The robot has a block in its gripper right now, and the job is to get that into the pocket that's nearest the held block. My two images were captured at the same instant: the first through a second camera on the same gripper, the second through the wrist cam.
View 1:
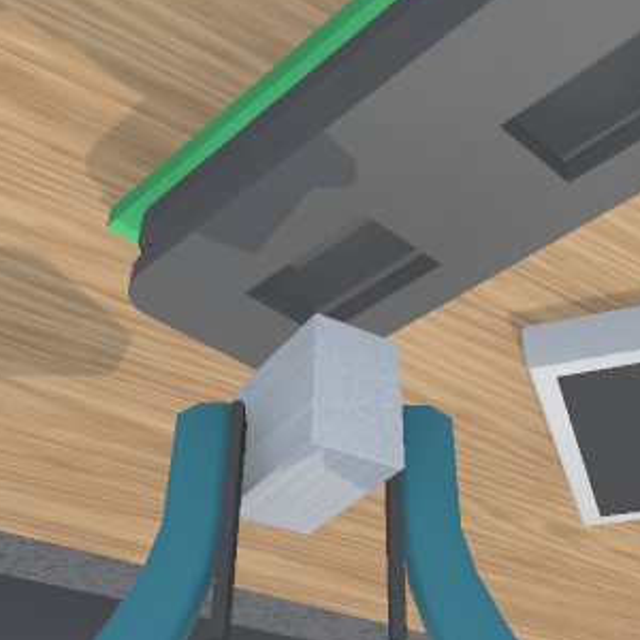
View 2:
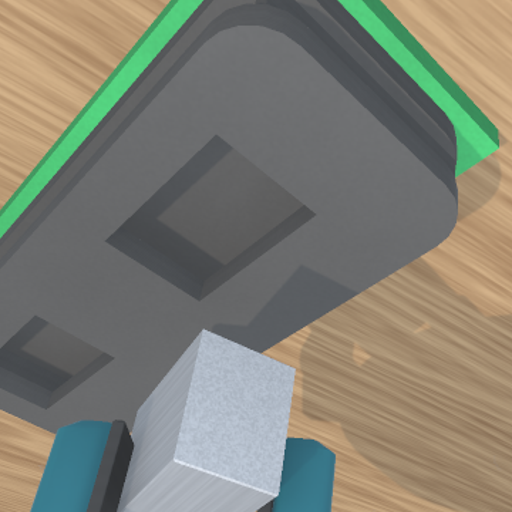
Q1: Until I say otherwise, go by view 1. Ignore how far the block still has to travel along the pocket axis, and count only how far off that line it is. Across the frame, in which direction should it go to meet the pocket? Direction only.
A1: right
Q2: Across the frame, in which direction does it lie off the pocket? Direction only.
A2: left
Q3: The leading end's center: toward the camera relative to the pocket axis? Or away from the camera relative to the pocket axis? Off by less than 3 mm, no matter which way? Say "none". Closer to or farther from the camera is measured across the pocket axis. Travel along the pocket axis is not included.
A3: toward
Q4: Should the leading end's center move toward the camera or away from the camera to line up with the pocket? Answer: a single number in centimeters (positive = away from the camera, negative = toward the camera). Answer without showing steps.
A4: 0.90
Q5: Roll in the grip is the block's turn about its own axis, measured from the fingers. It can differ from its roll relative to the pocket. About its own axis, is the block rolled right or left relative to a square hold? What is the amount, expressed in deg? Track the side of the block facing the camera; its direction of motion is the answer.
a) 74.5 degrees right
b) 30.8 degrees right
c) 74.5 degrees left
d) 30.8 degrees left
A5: b
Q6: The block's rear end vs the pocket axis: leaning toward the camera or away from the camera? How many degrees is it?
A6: 0.0 degrees
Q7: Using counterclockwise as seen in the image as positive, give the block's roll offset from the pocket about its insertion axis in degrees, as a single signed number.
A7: 12.2
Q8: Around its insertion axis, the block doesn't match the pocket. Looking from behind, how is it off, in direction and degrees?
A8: Counter-clockwise by 12.2°
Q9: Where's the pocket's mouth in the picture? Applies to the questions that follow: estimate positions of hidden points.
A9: [341, 279]
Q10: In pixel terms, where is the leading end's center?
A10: [313, 368]
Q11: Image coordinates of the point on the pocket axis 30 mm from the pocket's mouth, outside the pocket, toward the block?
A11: [339, 432]
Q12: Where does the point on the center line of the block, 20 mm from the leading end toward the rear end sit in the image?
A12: [309, 492]
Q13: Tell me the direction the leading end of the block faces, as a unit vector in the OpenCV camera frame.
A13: [0.01, -0.75, 0.66]
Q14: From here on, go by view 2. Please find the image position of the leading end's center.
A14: [212, 389]
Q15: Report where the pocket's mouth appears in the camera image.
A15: [206, 228]
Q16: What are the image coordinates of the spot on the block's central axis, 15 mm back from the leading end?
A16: [193, 478]
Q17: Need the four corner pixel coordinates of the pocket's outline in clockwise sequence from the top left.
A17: [104, 241], [216, 134], [316, 214], [199, 301]
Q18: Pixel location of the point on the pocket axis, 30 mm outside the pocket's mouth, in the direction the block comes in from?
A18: [167, 384]
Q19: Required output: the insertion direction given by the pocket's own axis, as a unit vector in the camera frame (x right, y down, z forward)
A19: [0.08, -0.83, 0.55]
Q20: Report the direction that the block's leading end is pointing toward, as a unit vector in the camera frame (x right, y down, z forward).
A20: [0.08, -0.83, 0.55]
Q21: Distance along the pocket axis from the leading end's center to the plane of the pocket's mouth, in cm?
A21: 2.42 cm
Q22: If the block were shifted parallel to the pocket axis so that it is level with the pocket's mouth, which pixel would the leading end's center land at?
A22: [237, 270]
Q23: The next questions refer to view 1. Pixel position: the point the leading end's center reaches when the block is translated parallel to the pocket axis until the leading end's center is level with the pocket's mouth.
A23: [317, 246]
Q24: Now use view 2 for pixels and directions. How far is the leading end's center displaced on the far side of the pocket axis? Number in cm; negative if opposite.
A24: 0.77
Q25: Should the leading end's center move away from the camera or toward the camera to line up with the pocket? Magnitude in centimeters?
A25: toward, 0.77 cm
